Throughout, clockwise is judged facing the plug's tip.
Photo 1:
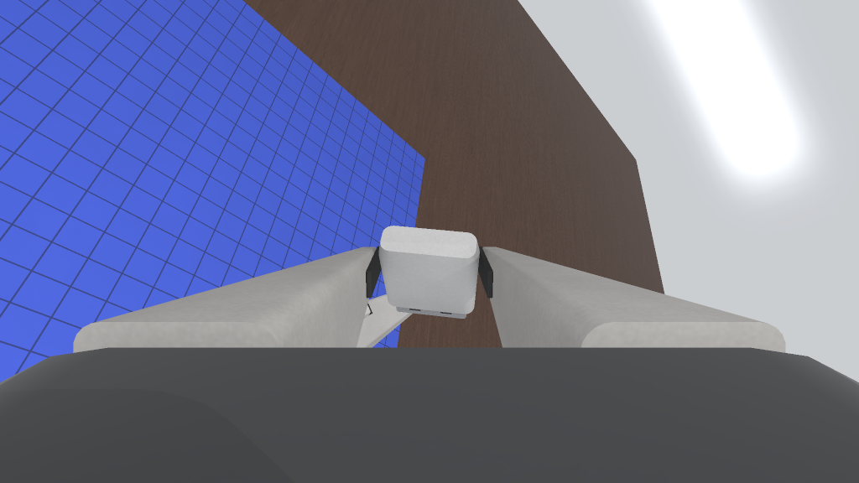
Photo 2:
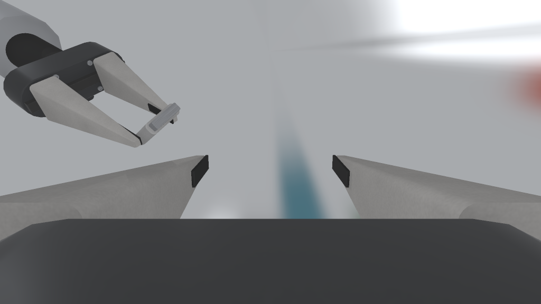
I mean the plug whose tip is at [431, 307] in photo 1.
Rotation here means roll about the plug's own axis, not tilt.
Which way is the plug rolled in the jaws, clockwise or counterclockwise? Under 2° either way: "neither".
Counterclockwise
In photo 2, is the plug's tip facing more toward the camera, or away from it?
Toward
